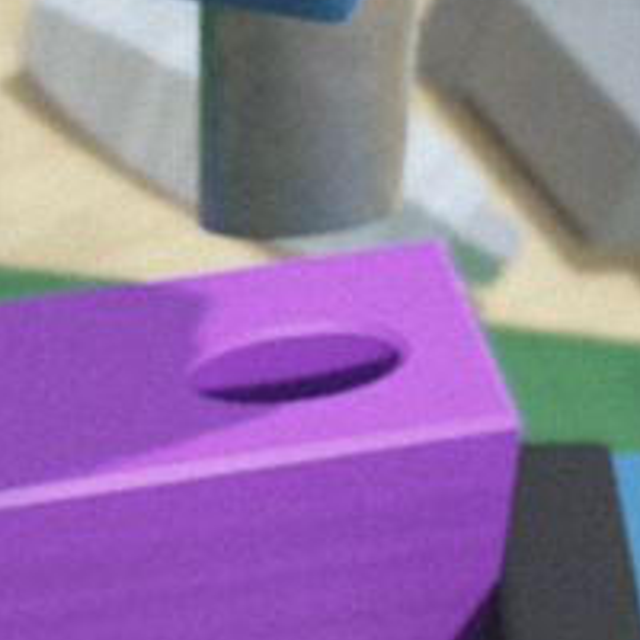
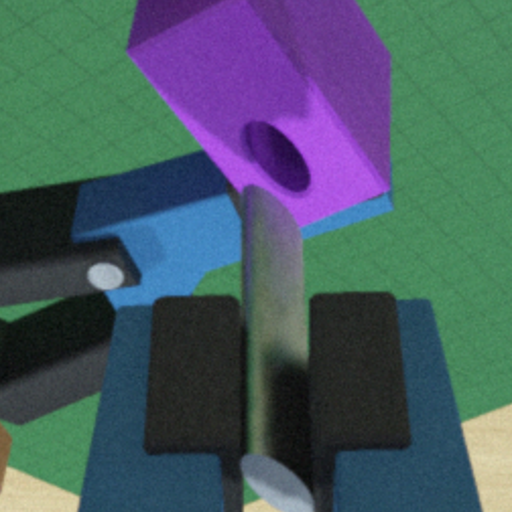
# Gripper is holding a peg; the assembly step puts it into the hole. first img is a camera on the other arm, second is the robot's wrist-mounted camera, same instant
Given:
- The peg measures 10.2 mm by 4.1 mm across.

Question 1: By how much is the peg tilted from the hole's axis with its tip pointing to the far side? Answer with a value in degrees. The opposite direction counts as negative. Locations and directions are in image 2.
2
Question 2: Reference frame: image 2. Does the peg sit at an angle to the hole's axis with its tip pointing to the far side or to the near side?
Far side
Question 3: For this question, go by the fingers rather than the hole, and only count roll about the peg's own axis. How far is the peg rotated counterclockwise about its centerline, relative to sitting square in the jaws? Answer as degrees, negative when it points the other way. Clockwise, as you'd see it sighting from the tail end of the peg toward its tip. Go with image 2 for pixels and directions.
31
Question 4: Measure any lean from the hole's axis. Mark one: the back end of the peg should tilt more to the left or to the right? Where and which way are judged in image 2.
left
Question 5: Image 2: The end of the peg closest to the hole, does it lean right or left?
It leans left.
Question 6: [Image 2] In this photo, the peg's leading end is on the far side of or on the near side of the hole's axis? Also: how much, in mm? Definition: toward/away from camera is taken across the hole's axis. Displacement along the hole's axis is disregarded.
Near side, 0.1 mm
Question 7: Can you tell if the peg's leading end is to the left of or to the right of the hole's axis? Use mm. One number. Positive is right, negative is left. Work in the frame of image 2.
-0.1
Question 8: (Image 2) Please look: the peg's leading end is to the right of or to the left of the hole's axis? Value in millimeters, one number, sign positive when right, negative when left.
-0.1
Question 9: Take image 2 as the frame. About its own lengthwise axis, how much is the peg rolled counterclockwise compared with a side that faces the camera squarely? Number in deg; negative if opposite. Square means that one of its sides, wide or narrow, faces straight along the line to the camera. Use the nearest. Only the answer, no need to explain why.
31
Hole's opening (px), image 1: (296, 361)
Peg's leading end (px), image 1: (301, 213)
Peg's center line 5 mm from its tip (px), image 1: (304, 123)
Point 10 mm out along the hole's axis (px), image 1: (302, 208)
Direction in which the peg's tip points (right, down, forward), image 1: [0.01, 0.70, 0.71]
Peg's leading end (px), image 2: (272, 217)
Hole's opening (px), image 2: (277, 159)
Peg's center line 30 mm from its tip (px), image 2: (277, 433)
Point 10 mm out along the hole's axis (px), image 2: (272, 220)
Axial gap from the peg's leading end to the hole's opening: 9.7 mm
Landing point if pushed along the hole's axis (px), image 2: (277, 159)
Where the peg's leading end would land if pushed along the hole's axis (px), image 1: (295, 361)
